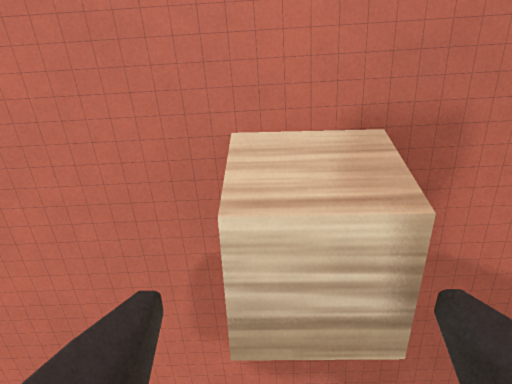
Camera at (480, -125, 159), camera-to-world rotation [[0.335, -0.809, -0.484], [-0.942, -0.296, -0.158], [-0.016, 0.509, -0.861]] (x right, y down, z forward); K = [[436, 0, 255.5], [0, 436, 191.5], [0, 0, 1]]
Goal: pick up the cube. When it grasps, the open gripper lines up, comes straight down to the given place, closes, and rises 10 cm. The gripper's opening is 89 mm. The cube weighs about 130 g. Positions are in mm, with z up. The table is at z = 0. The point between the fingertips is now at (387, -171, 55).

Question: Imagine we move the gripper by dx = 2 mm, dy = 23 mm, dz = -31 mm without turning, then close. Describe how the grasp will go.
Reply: A finger hits the cube on the way in.
